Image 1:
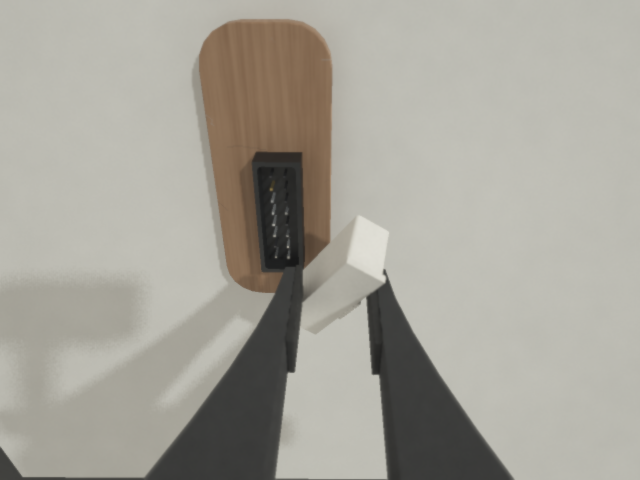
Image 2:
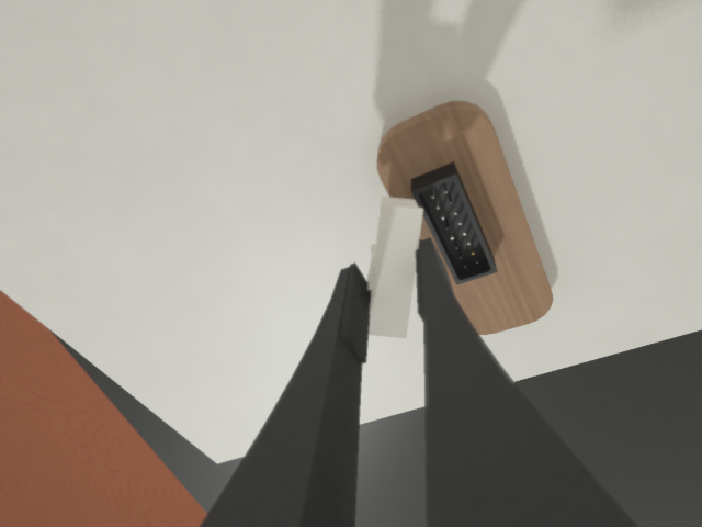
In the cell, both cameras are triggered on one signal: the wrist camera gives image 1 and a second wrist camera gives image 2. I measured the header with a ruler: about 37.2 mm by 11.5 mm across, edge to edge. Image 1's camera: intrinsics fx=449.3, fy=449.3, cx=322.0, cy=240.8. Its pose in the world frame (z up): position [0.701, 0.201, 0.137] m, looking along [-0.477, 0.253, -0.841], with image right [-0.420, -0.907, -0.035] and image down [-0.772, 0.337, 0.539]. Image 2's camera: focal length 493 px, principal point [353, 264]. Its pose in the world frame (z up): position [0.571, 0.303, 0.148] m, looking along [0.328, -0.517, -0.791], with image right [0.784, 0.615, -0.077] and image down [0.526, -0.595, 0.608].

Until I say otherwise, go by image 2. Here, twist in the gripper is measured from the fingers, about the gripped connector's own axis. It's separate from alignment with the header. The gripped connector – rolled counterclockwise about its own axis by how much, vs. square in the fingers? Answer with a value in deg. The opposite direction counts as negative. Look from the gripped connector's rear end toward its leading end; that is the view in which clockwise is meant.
-29.3
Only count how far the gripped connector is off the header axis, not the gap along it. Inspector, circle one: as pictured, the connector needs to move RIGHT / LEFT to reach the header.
Right
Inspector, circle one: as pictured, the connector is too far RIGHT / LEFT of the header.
Left
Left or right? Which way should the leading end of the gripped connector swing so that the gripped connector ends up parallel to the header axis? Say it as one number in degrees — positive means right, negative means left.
4.5
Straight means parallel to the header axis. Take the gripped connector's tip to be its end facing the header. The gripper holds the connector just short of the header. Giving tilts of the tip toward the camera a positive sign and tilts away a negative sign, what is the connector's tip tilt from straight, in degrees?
-18.8°
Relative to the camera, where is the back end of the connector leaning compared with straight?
Toward the camera
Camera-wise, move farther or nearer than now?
Nearer
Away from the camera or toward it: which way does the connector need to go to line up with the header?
toward
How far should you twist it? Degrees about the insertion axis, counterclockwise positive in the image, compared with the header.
+30.8
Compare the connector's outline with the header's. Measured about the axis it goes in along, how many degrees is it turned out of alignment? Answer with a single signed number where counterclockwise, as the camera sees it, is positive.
-30.8 degrees
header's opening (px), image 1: [279, 221]
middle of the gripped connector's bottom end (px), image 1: [341, 254]
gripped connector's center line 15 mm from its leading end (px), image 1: [331, 294]
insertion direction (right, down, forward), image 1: [0.04, -0.54, 0.84]
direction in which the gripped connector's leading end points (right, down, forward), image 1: [0.21, -0.74, 0.64]
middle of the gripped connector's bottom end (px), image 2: [391, 255]
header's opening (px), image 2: [456, 234]
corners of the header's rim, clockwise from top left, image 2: [417, 193], [453, 179], [492, 270], [459, 281]
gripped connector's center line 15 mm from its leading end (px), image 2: [393, 271]
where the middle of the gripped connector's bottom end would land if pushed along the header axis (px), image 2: [392, 240]
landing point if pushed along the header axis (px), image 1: [341, 239]
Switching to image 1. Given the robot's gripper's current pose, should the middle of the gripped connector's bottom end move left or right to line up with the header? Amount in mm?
left, 20 mm
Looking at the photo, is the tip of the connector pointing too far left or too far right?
It's pointing too far right.
